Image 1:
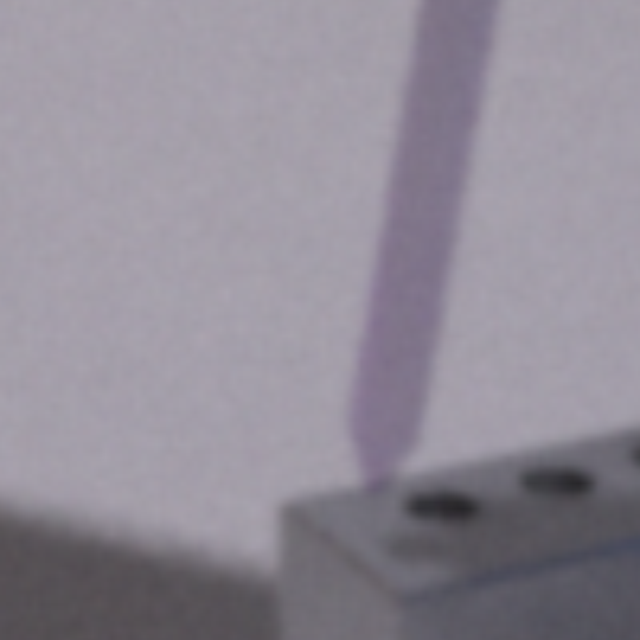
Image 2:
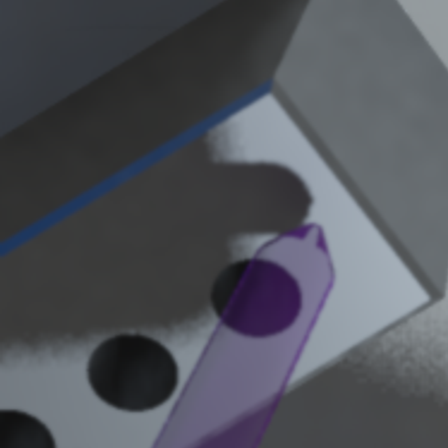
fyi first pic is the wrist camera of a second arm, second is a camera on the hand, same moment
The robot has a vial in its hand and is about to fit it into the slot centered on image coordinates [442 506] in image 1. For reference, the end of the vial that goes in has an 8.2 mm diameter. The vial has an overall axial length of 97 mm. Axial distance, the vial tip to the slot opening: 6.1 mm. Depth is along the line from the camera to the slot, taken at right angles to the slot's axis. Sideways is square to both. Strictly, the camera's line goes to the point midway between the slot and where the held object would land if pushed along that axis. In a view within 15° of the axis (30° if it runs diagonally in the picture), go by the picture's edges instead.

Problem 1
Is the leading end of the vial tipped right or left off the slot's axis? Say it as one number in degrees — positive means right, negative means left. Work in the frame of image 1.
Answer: -10
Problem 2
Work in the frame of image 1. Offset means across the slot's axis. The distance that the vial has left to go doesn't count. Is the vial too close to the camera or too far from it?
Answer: Too close
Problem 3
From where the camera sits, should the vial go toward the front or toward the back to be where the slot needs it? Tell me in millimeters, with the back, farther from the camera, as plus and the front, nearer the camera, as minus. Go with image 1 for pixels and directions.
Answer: +10 mm
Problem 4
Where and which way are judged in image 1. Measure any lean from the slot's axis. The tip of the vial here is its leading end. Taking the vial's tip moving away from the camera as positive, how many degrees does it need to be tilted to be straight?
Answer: 11°
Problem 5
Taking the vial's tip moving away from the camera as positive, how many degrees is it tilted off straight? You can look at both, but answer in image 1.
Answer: -11°
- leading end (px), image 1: (373, 491)
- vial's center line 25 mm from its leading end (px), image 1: (412, 272)
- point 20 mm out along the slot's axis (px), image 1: (444, 345)
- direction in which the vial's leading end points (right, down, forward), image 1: [-0.19, 0.95, 0.24]
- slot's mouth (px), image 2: (256, 298)
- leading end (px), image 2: (313, 230)
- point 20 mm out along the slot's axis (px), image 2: (226, 378)
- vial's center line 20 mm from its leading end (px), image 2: (256, 344)
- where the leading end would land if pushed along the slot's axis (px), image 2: (320, 209)
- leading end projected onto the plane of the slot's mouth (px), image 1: (373, 540)
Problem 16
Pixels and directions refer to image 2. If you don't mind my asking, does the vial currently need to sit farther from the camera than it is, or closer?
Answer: farther
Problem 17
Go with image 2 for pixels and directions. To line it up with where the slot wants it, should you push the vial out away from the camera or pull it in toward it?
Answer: Push out
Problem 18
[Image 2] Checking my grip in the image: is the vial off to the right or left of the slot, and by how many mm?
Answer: Right, 3 mm
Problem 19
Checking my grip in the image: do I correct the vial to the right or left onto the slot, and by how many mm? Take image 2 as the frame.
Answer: Left, 3 mm
